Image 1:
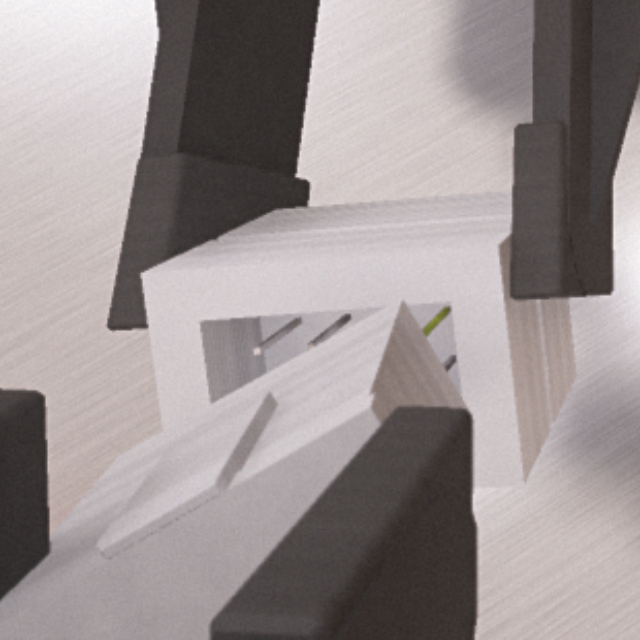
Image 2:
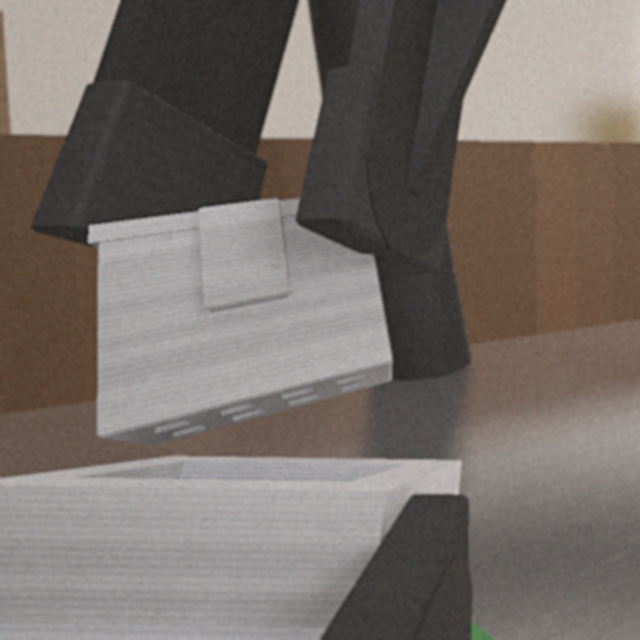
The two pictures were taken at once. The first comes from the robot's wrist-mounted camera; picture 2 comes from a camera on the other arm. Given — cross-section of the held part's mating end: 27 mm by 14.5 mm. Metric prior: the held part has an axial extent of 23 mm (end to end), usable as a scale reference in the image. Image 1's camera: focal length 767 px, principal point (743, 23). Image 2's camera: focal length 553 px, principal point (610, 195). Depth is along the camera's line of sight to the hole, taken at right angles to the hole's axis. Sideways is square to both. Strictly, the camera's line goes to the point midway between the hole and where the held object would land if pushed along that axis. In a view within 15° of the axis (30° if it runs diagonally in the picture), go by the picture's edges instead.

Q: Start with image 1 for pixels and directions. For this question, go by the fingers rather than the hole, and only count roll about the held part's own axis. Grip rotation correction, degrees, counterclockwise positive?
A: -27.7°

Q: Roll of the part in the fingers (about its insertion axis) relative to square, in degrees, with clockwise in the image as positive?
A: -27.7°

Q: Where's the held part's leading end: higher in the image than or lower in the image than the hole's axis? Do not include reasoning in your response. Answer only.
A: Lower

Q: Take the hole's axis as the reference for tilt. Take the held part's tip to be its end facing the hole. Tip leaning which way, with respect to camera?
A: Away from the camera.

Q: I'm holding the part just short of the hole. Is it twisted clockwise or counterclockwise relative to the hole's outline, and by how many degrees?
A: Counterclockwise, 20.8 degrees.
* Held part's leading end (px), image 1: (306, 432)
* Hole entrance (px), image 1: (332, 379)
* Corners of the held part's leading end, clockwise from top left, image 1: (120, 453), (403, 296), (472, 413), (204, 575)
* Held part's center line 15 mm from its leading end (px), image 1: (258, 535)
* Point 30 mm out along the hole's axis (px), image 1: (83, 609)
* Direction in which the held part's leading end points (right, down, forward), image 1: [-0.29, -0.04, 0.96]
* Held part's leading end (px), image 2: (271, 404)
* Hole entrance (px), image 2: (258, 470)
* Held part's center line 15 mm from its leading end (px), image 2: (259, 285)
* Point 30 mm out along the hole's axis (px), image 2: (311, 214)
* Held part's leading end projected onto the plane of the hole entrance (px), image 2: (257, 468)
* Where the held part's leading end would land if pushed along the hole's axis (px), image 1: (344, 394)
